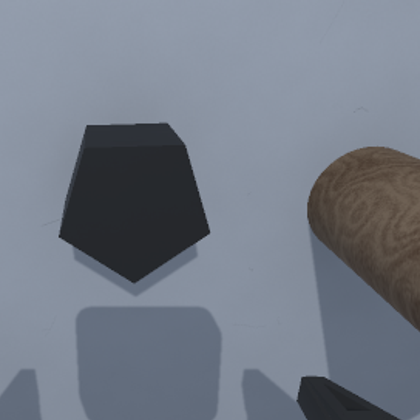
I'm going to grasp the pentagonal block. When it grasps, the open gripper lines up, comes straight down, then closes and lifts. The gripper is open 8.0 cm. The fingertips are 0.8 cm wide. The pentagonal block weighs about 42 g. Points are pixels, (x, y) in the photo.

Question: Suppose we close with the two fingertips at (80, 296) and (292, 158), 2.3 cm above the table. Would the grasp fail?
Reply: No
